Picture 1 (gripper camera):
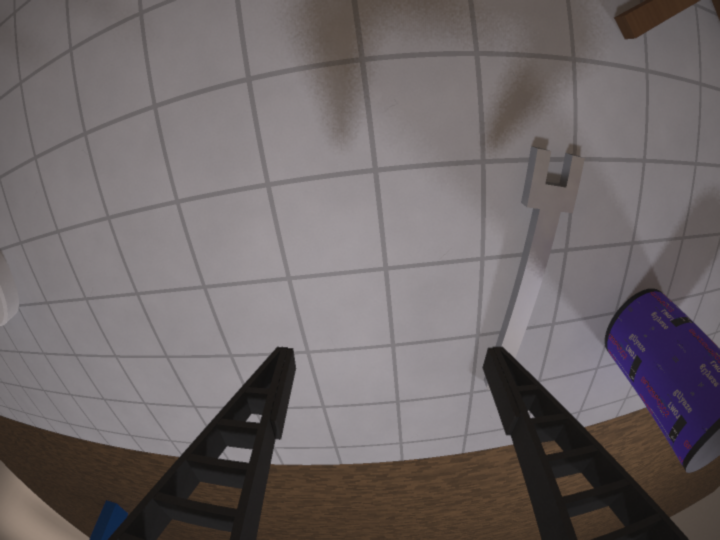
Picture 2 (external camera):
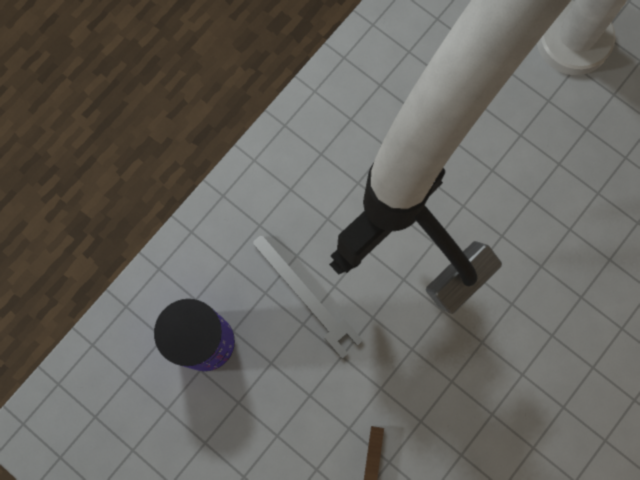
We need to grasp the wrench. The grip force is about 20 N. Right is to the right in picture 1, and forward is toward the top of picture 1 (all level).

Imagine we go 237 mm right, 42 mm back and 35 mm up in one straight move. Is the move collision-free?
No.
